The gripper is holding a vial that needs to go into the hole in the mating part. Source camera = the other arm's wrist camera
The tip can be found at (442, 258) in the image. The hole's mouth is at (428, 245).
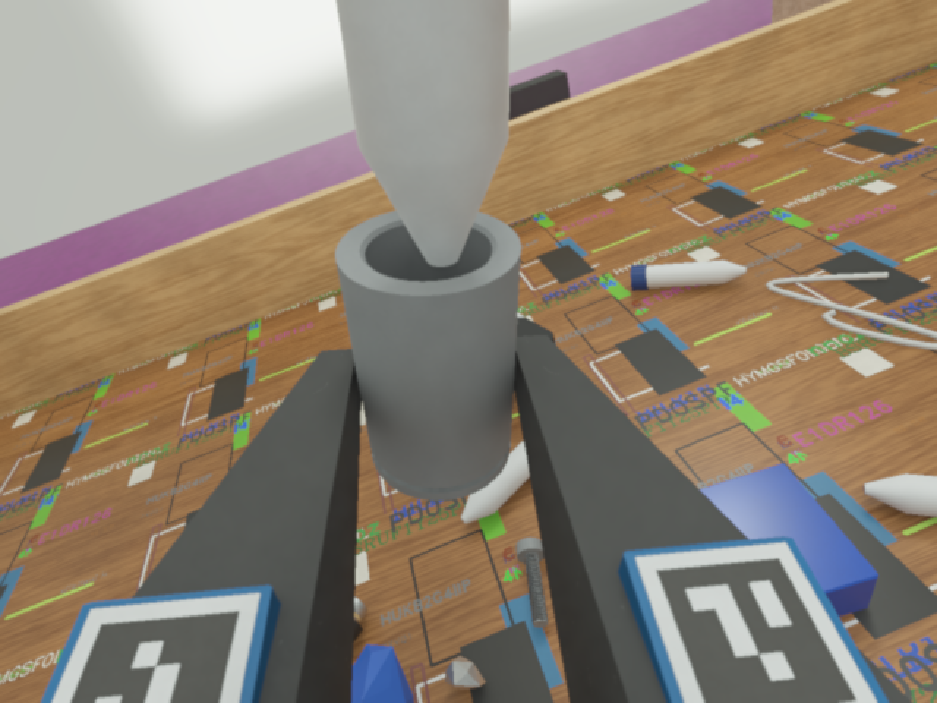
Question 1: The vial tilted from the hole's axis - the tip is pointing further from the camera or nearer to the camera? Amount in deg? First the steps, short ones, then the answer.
Tip at (442, 258)
20 mm back along its center line: (431, 110)
If it were straight, that would be at (435, 110)
The difference has a component of 0.4 px further from the camera
At about 2.36 px/mm, that's 0.4 / 2.36 = 0.2 mm
Its back end leans asin(0.2 / 20) = 1° that way, so its tip points nearer to the camera
Answer: nearer, 1°
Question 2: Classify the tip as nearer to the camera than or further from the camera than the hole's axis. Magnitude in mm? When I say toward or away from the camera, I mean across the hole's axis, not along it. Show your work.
Tip at (442, 258), hole at (428, 245)
Gap along the axis ≈ 0.2 mm
Pushed straight in, it lands at (442, 259)
Its miss has a component of 14.7 px nearer to the camera
Scale that way ≈ 3.32 px/mm
Offset = 14.7 / 3.32 = 4.4 mm
Answer: nearer, 4.4 mm
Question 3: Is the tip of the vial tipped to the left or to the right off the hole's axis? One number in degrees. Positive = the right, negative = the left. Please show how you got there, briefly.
Tip at (442, 258)
20 mm back along its center line: (431, 110)
If it were straight, that would be at (435, 110)
The difference has a component of 3.7 px to the left
At about 8.36 px/mm, that's 3.7 / 8.36 = 0.4 mm
Its back end leans asin(0.4 / 20) = 1° that way, so its tip points to the right
Answer: 1
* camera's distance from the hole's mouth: 8.4 cm
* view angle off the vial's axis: 61°
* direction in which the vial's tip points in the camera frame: [0.04, 0.78, 0.62]
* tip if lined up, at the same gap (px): (428, 244)
